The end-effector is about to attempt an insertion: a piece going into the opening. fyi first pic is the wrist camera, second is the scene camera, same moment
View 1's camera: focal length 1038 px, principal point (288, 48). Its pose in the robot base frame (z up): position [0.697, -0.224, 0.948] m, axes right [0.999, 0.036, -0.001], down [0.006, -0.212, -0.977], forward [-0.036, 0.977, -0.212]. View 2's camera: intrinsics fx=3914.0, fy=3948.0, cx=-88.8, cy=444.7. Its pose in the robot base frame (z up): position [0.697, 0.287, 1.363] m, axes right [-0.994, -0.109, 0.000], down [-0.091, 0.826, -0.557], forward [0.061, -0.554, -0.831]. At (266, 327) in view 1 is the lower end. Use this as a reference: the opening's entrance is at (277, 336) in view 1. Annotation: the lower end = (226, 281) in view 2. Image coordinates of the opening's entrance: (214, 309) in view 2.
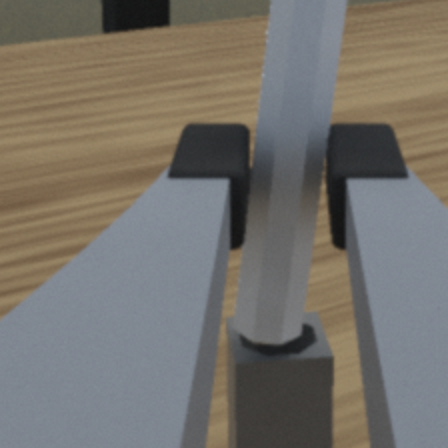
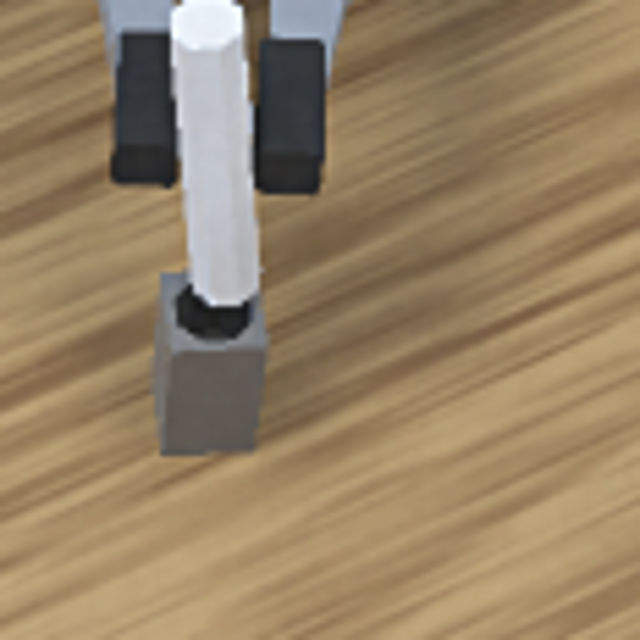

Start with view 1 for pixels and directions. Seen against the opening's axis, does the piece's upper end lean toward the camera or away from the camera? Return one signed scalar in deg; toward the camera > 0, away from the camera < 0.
+4
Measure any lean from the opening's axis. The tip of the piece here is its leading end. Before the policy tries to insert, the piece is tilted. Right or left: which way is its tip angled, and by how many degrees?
Left, 7 degrees
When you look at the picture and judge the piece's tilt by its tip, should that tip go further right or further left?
The tip should go further right.
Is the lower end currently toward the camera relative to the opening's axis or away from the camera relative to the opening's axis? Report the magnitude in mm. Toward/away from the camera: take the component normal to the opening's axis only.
toward, 3.1 mm
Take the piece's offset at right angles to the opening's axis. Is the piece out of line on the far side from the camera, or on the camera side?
On the camera side, 3.1 mm.
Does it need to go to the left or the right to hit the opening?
right
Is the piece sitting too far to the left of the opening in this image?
Yes
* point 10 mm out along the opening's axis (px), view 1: (277, 277)
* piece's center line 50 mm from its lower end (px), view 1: (306, 18)
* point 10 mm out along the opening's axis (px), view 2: (218, 270)
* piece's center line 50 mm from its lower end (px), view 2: (209, 56)
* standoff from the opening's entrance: 3.2 mm
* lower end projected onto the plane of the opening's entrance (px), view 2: (225, 293)
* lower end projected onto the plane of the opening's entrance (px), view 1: (267, 345)
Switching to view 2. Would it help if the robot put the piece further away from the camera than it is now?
No
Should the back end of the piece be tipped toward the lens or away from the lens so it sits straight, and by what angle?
Toward the lens, 4°
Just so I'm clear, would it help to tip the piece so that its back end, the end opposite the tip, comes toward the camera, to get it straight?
Yes
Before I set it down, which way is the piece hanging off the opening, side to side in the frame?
Right
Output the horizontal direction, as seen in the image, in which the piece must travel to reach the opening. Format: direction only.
left
